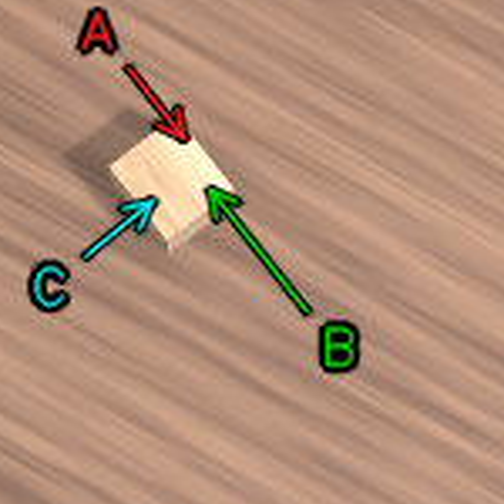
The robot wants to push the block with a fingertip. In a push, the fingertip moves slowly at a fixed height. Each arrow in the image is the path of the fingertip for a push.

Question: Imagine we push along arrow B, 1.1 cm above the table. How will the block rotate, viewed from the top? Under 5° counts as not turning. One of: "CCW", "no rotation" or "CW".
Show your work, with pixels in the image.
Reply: The push goes from (307, 311) to (210, 190).
In the image, it goes mostly up.
The center of mass is at (172, 185).
The push's line passes right of the center of mass.
Pushing up, right of the center of mass, turns it counterclockwise.
Answer: CCW
